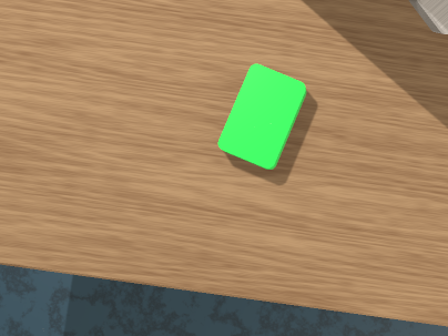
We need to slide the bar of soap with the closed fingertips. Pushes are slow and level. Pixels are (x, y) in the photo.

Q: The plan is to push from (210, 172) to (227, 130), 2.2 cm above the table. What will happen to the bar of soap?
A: It slides, and turns clockwise by about 15° (seen from above).
